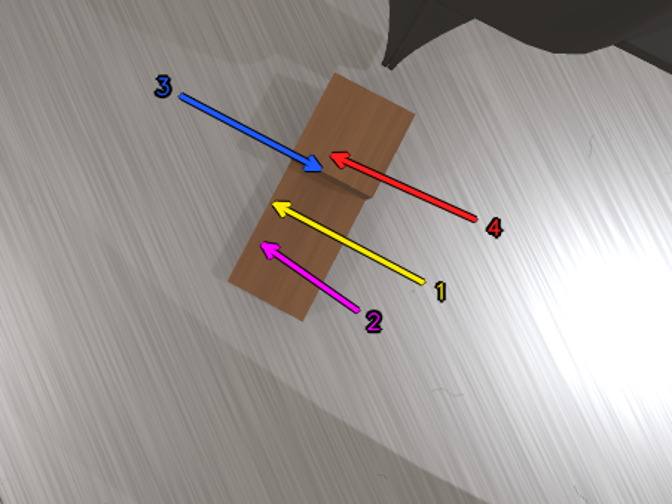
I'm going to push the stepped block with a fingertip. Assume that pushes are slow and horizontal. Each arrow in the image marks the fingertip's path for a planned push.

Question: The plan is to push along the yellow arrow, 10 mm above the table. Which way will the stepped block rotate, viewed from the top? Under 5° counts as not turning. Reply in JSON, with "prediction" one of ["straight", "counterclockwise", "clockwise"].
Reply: {"prediction": "clockwise"}
